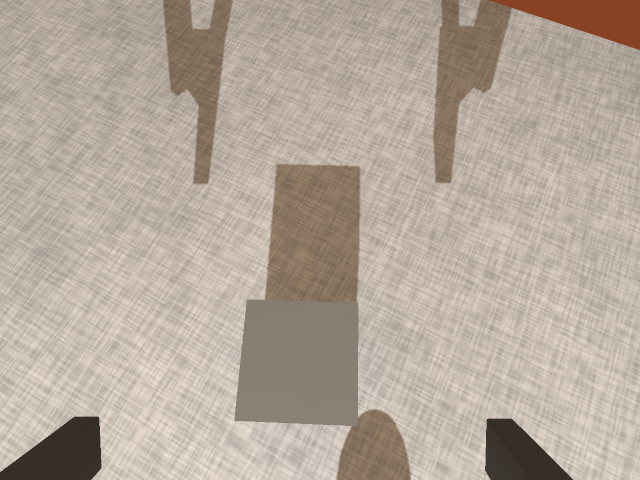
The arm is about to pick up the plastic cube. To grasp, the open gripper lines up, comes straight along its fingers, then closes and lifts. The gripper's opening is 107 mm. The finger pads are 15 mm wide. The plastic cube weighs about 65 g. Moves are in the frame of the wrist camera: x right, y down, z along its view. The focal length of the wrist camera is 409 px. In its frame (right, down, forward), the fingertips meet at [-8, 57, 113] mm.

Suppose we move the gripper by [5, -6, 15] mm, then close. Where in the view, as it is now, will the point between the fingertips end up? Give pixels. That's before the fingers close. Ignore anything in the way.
[309, 402]

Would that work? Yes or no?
No
